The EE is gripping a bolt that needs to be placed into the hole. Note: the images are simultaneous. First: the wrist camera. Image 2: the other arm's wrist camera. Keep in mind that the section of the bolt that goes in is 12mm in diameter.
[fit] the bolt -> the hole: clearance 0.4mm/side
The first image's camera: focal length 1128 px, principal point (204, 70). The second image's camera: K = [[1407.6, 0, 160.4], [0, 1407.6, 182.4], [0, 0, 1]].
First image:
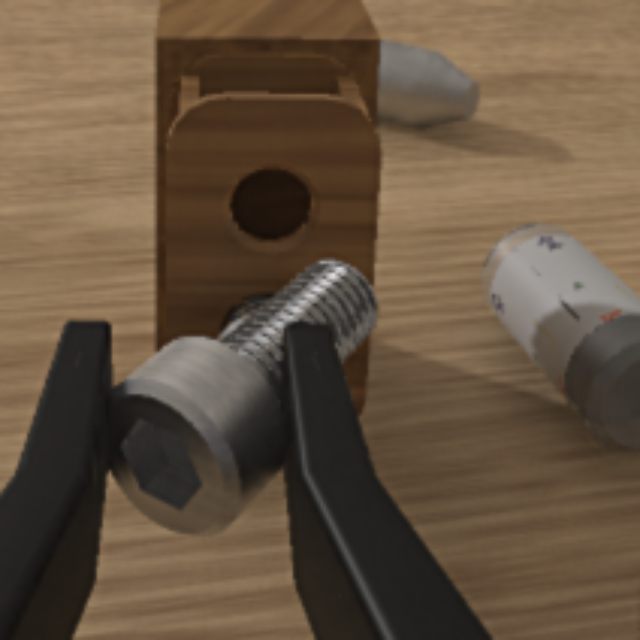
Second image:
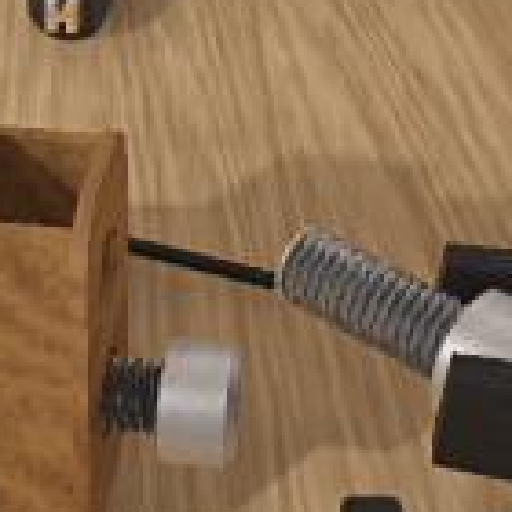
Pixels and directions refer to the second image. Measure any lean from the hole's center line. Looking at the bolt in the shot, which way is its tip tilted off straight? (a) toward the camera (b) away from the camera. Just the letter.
b

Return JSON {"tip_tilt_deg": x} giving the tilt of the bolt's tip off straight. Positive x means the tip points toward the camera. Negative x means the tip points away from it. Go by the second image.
{"tip_tilt_deg": -29}

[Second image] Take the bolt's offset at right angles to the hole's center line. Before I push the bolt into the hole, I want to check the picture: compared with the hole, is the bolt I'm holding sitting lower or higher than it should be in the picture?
higher

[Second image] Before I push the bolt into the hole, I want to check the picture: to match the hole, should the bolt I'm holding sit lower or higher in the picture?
lower

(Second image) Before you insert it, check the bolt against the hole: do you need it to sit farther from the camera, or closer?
Closer

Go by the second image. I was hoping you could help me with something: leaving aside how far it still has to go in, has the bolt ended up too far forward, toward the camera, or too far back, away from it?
back

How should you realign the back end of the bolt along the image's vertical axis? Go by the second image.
Tilt it up

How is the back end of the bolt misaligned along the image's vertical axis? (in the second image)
Tilted down

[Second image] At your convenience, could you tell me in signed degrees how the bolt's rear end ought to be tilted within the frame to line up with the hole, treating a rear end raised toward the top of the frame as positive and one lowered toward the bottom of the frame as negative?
+20°
